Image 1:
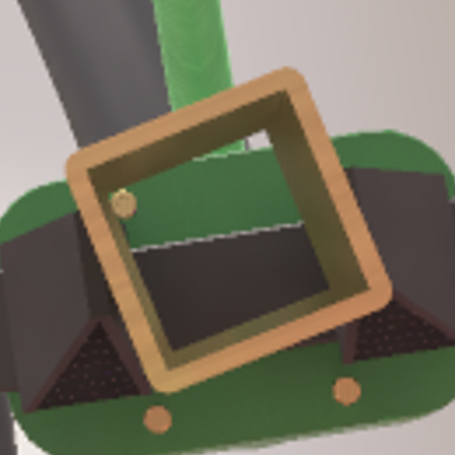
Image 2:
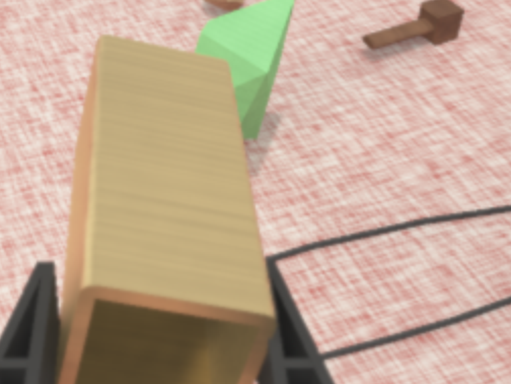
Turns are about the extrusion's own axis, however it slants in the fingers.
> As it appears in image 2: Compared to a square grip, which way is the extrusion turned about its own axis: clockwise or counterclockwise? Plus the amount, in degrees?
13 degrees clockwise
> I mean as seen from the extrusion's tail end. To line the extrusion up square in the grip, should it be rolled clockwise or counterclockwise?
Counterclockwise
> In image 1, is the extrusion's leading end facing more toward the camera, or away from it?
Toward
